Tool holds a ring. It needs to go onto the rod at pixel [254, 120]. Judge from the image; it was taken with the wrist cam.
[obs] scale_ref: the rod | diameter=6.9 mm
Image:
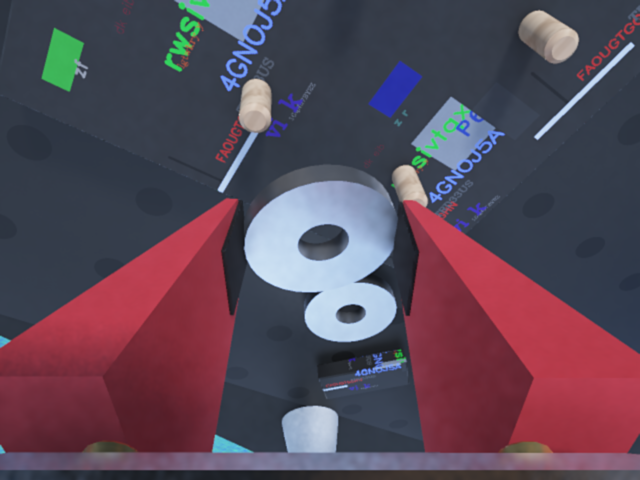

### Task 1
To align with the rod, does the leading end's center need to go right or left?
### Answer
Left
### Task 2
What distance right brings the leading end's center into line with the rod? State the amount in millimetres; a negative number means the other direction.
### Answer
-13.5
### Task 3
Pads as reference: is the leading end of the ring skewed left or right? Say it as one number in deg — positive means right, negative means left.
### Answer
-9.7
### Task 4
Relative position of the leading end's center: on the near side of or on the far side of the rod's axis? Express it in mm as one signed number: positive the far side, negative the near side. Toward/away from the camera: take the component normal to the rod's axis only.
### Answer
24.7
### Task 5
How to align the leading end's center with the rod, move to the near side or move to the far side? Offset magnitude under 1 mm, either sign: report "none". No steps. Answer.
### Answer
Near side
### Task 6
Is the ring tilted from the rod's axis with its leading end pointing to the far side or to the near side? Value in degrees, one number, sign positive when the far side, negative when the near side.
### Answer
-4.0
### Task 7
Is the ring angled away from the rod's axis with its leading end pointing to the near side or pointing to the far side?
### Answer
Near side
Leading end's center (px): (319, 225)
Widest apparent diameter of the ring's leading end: 150 px
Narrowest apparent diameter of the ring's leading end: 107 px
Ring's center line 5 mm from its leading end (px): (322, 240)
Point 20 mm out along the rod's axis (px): (251, 171)
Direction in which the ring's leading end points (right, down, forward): [-0.17, -0.71, 0.68]
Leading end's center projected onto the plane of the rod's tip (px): (317, 209)
